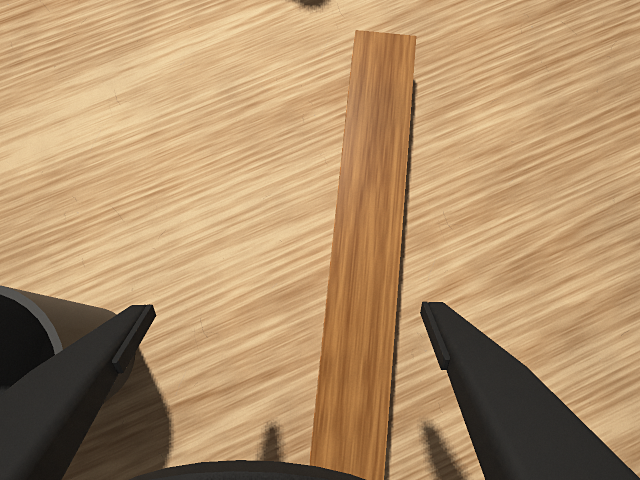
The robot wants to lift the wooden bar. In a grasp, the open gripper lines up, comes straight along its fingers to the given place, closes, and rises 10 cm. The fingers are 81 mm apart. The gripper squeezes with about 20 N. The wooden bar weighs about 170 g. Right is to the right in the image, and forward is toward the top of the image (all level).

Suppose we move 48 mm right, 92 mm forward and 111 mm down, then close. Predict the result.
It's held firmly, and lifts cleanly.

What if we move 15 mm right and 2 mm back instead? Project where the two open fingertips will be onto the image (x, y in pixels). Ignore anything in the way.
[203, 317] and [470, 314]

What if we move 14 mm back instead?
[151, 356] and [422, 353]

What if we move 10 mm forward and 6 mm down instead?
[165, 278] and [414, 275]

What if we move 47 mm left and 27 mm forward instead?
[14, 223] and [269, 220]

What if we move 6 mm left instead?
[136, 309] and [402, 306]
